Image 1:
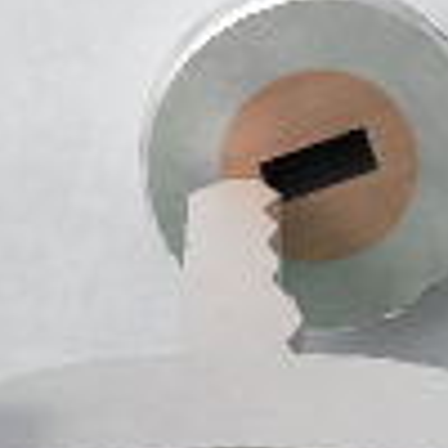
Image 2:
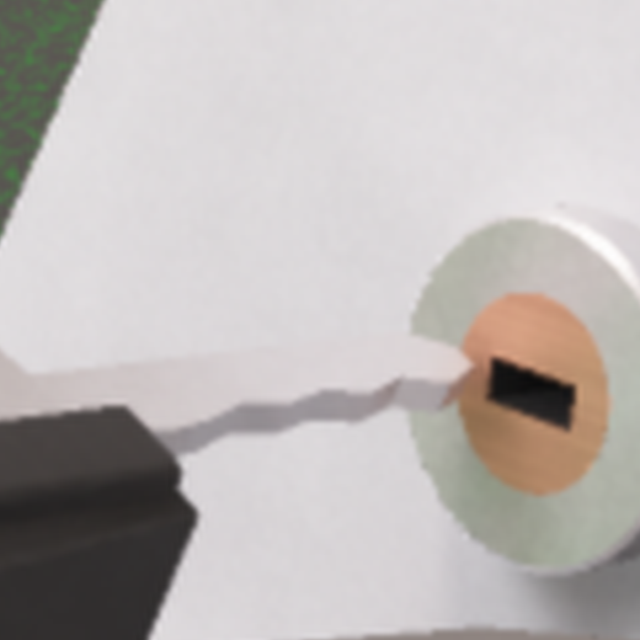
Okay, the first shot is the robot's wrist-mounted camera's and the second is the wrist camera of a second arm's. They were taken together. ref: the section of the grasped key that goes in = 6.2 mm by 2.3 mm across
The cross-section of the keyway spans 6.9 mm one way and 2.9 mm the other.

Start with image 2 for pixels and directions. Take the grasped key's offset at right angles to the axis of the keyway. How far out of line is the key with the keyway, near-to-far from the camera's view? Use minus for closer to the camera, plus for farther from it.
+4.6 mm
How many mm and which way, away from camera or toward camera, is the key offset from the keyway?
4.6 mm away from the camera.
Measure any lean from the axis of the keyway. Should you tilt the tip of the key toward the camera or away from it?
away
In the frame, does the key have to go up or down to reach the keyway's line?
It has to go down in the frame.
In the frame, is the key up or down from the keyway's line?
It's up from the line in the frame.
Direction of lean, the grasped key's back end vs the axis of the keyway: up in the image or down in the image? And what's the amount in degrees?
1.2 deg up
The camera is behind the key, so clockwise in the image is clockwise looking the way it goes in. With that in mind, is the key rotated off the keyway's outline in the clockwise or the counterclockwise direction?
It's rotated off in the clockwise direction.
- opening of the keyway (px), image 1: (318, 166)
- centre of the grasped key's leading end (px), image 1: (241, 197)
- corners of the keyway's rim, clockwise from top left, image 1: (257, 163), (364, 125), (379, 169), (273, 206)
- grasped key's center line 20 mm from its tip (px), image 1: (241, 305)
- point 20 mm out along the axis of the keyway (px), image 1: (350, 261)
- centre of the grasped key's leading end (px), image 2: (457, 371)
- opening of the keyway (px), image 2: (531, 393)
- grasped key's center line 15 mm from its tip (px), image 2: (273, 395)
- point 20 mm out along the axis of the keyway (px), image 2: (296, 433)
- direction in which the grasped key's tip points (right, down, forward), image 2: [0.71, -0.02, 0.71]
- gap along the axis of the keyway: 1.2 mm
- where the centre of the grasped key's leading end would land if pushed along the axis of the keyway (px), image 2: (470, 369)
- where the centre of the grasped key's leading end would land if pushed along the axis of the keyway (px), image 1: (240, 192)
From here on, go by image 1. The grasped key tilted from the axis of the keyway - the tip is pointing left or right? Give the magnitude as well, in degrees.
3.0 deg right
